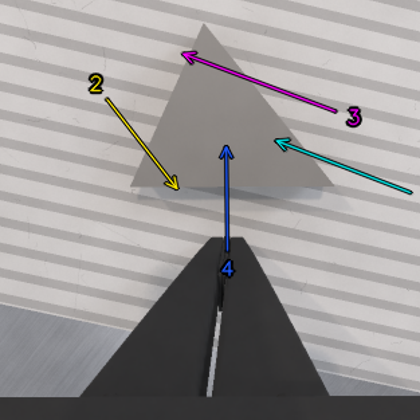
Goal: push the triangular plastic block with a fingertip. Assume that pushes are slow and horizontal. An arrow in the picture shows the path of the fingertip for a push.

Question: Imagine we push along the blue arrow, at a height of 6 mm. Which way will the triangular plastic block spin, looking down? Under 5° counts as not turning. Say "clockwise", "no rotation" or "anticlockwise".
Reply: no rotation
